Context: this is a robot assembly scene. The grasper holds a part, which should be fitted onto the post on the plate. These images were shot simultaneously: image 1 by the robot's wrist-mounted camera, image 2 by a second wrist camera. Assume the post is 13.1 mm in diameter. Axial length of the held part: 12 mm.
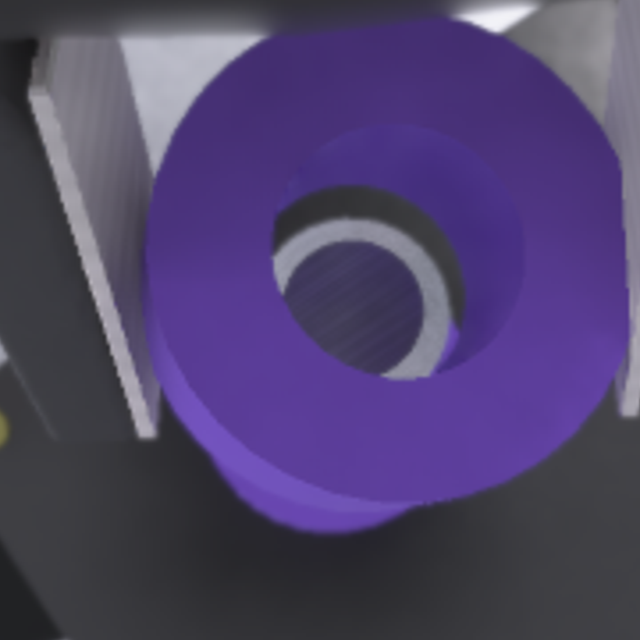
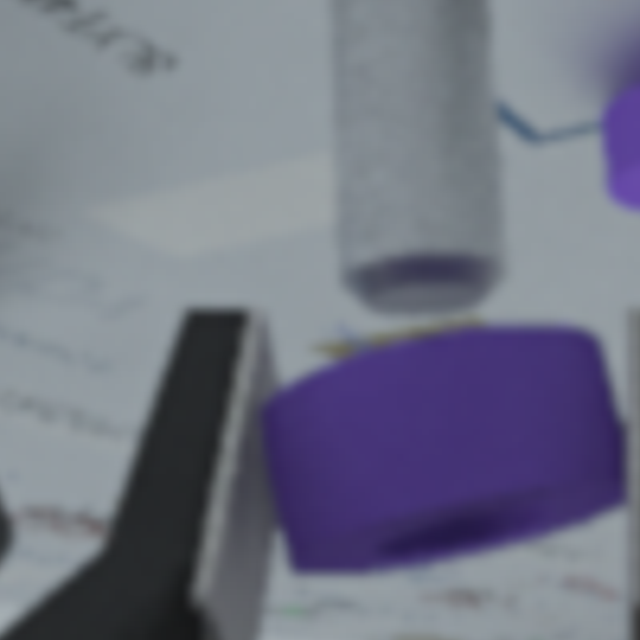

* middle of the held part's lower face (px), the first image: [356, 293]
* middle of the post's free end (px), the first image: [352, 310]
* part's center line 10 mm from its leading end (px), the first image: [392, 257]
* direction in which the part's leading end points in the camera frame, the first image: [-0.14, 0.10, 0.98]
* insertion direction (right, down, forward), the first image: [0.01, 0.10, 1.00]
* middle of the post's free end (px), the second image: [425, 301]
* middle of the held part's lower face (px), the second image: [430, 381]
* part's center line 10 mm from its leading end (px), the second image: [459, 508]
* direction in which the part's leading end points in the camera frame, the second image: [-0.24, -0.94, 0.23]
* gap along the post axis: 6 mm
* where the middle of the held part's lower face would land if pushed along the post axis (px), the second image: [425, 301]
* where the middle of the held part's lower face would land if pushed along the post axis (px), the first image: [352, 312]
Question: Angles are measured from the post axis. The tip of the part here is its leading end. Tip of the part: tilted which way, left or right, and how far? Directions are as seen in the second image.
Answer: 8.6° to the left
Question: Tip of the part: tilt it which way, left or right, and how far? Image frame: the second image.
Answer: 8.6° to the right
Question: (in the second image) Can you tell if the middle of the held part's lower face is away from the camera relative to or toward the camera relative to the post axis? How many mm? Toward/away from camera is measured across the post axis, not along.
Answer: 0 mm
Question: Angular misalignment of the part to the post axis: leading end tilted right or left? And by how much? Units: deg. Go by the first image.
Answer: left, 8.6°
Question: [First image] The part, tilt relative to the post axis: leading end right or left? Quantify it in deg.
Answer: left, 8.6°
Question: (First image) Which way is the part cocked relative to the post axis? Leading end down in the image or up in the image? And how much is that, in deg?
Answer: down, 0.2°
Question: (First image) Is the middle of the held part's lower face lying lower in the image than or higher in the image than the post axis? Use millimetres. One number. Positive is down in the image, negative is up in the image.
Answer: 0
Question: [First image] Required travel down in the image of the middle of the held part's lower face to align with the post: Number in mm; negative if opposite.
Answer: 0
